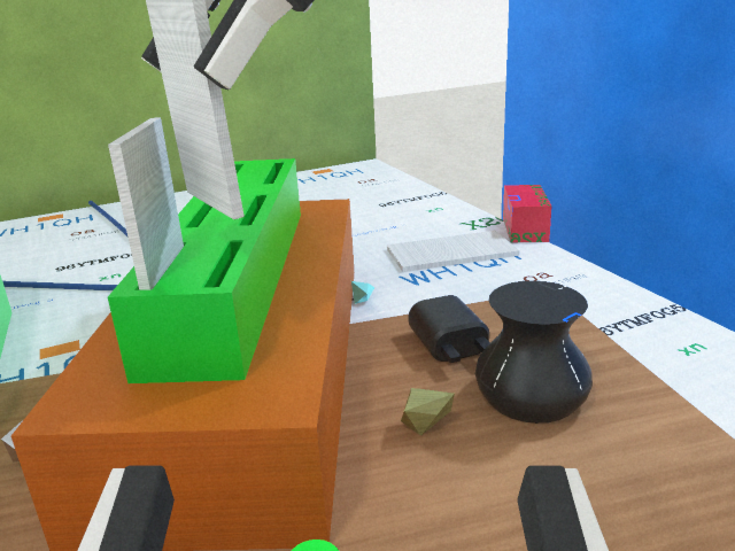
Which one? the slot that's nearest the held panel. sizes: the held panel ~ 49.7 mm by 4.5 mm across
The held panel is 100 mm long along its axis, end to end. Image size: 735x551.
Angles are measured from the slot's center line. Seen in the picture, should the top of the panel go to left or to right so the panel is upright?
right
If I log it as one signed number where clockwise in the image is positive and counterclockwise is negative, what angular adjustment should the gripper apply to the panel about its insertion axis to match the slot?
36.4°
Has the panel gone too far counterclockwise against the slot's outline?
Yes
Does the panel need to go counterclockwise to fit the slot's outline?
No
